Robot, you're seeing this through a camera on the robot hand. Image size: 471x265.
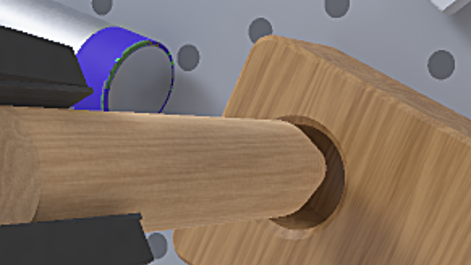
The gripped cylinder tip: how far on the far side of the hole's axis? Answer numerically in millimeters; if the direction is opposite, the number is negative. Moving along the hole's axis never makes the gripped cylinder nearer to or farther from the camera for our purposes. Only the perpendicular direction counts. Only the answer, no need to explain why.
-4.9

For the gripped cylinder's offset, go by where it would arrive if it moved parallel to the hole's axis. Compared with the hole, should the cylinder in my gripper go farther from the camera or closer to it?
It should go farther from the camera.

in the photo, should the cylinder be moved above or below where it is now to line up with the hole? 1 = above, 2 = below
2

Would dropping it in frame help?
Yes
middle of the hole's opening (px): (292,177)
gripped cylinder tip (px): (304,167)
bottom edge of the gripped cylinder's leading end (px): (305,191)
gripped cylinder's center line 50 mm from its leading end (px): (162,172)
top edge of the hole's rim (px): (290,123)
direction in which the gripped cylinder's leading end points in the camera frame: [0.34, 0.00, 0.94]
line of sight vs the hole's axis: 30.7°
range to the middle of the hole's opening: 23.3 cm
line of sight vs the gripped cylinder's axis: 30.1°
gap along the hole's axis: 3.0 mm
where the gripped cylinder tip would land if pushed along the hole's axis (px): (311,167)
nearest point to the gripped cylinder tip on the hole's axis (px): (286,177)
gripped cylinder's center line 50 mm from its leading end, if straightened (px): (162,172)
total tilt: 0.0°
